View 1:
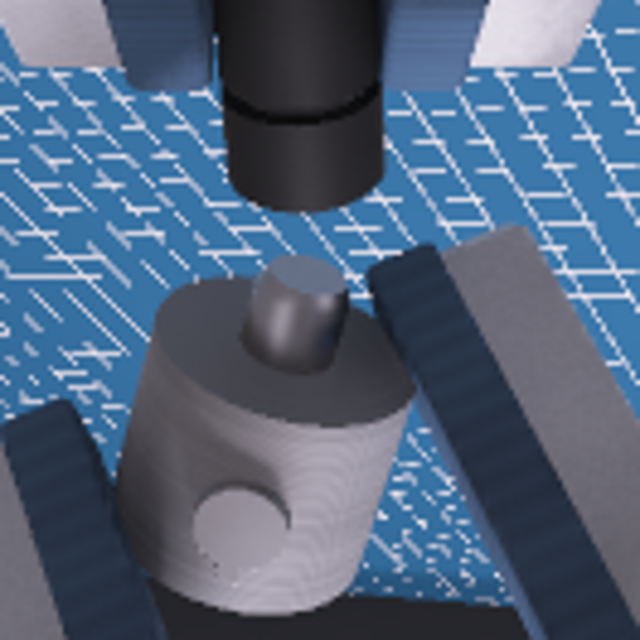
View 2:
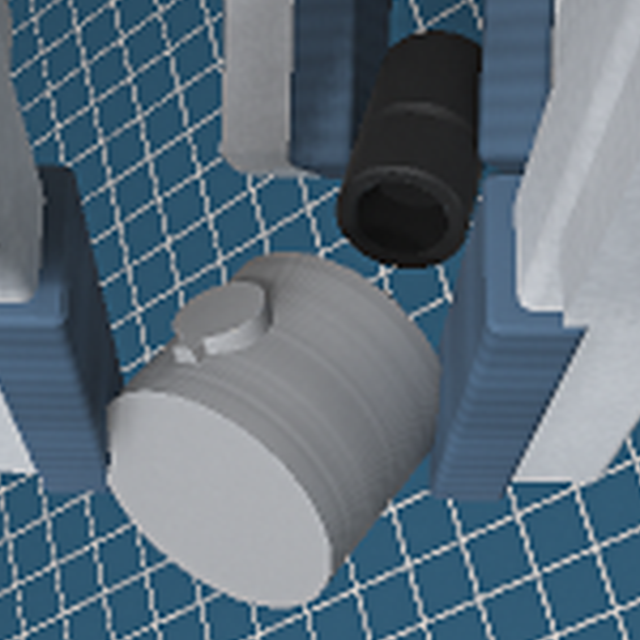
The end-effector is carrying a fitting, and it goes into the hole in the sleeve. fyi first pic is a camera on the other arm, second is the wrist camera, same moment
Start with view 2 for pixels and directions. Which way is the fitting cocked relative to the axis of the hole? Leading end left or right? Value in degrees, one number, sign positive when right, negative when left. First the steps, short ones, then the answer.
Leading end at (374,313)
20 mm back along its center line: (260,445)
If it were straight, that would be at (328,472)
The difference has a component of 72.7 px left
At about 11.33 px/mm, that's 72.7 / 11.33 = 6.4 mm
Its tail end leans asin(6.4 / 20) = 19° that way, so its leading end points right
Answer: +19
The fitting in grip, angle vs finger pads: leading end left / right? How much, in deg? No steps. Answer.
right, 32°
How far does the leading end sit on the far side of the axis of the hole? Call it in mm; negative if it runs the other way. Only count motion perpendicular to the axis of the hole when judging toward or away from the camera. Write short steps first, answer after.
View 2: leading end at (374,313), hole at (400,221)
View 1: leading end at (308,274), hole at (306,172)
Let g be the gap along the axis, d the offset away from view 2's camera, and s the offset to the right in view 2
s ≈ 0.1 mm
In view 2 it looks 8.9 mm out along the axis: 0.68 g + 0.73 d = 8.9
In view 1 it looks 9.1 mm out along the axis: 0.84 g - 0.5 d - 0.21 s = 9.1
Solving: g = 11.7 mm, d = 1.3 mm
Answer: +1.3
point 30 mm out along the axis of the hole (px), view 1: (324,441)
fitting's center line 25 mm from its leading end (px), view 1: (242,500)
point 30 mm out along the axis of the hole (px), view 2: (334,448)
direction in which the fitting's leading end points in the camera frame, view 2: [0.55, -0.64, 0.54]
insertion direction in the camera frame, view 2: [0.25, -0.76, 0.60]
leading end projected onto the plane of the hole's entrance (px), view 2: (398,231)
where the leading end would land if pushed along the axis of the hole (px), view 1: (300,164)
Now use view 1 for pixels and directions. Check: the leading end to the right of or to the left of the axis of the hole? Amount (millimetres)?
left, 0.5 mm
